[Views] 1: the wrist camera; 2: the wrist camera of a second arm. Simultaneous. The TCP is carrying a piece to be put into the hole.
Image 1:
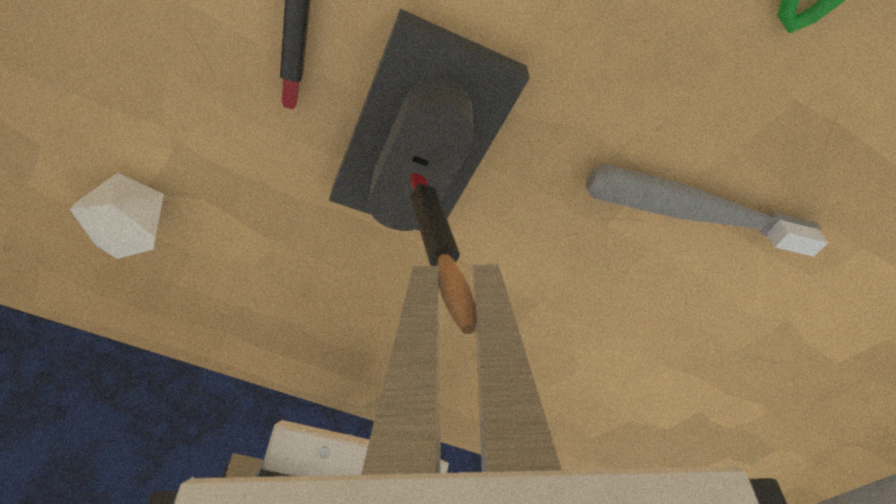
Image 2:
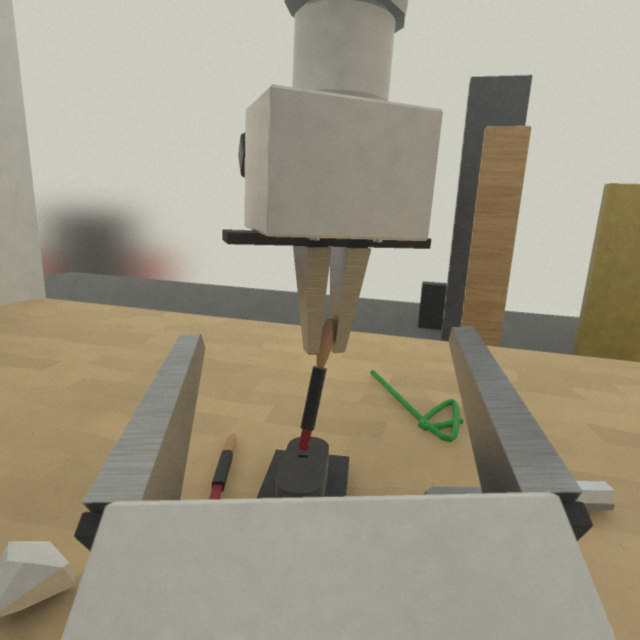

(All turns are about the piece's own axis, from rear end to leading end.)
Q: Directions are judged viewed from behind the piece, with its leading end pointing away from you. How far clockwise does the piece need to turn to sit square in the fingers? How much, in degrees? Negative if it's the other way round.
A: -30
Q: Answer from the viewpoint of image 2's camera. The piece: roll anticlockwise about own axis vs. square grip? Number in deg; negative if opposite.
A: -30
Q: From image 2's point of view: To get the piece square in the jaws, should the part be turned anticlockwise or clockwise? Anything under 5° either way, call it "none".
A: Anticlockwise
